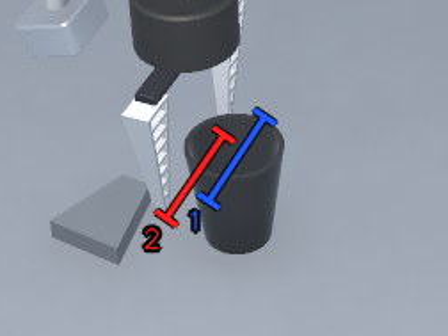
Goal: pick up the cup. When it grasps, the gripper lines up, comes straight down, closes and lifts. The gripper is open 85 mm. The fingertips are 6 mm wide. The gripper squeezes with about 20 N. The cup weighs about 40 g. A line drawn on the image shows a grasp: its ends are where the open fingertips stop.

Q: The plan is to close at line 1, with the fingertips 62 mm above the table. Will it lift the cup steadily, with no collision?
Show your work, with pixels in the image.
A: Open fingertips: [208, 201] and [264, 116]
Way in: clear.
The fingers overlap it by 10 mm from their tips.
Width at the pads: 60 mm
Once gripped, the pads press on it head-on.
Weight: about 40 g
Center of mass: [236, 191], 5 mm horizontally from the middle of where it's gripped
The pads can hold that.
Answer: Yes
